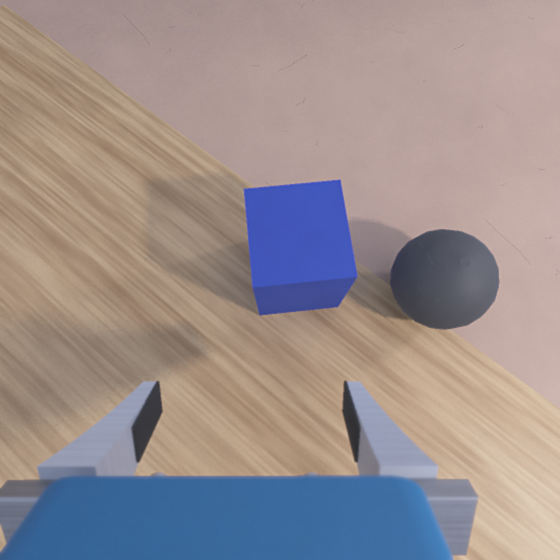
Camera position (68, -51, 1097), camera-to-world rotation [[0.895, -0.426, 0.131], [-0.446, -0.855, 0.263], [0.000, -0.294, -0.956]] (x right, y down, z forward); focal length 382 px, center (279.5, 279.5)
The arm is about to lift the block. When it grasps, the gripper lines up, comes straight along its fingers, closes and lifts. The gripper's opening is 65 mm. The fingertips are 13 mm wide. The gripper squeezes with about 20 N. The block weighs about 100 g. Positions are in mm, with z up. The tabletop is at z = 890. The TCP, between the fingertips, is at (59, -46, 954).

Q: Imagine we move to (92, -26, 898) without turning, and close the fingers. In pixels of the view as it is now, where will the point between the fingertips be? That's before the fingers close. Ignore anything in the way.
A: (300, 331)

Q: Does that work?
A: No.

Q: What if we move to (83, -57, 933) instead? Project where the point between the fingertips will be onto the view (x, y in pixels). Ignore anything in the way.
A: (320, 394)

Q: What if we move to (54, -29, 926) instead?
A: (230, 364)

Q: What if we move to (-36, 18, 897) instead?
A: (39, 366)
